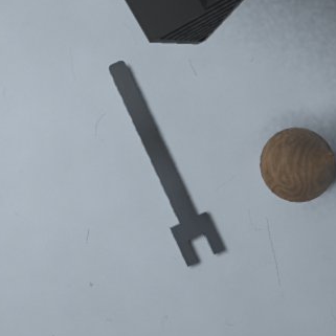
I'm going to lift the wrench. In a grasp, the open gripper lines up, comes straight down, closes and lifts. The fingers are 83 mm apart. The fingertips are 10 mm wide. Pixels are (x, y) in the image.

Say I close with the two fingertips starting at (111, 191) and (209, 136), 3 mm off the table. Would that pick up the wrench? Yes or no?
Yes
